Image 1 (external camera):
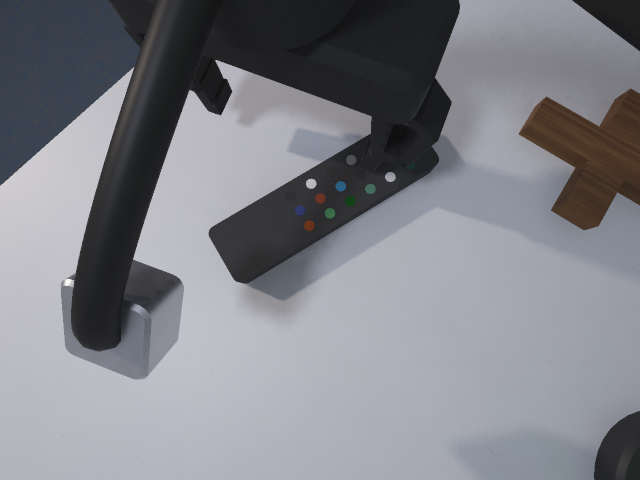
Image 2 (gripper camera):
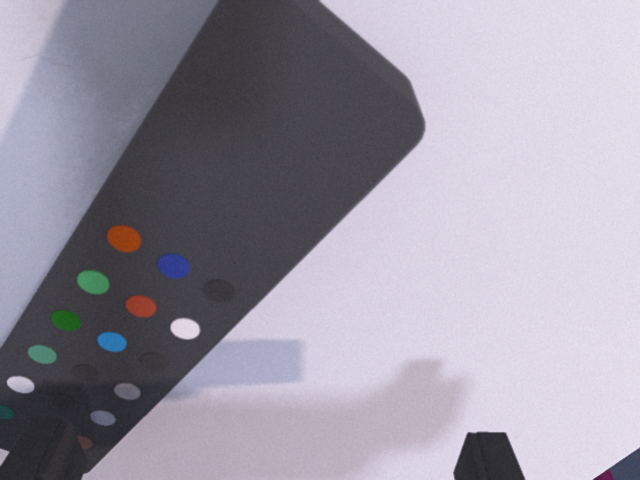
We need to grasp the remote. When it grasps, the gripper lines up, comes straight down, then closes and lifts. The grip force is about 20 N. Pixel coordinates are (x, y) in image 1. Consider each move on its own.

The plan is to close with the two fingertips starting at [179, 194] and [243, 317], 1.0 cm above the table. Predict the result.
It slips out as the fingers close.

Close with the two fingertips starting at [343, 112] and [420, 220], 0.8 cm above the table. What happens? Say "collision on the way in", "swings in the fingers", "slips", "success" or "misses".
success

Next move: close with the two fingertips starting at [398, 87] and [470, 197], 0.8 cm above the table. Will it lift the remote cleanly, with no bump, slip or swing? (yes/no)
no

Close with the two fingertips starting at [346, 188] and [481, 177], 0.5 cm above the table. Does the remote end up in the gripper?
No.

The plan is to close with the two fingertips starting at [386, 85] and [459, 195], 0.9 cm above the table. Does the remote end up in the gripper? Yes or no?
Yes

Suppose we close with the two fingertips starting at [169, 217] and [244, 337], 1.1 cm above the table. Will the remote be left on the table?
Yes.

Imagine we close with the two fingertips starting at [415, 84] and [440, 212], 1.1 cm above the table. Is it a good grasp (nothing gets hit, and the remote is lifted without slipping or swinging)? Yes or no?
No

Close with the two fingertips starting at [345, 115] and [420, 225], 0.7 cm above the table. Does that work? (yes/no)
yes

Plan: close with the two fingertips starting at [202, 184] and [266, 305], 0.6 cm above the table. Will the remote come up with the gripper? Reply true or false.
true

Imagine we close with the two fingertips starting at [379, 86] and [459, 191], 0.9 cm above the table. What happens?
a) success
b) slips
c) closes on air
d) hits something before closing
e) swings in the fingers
a
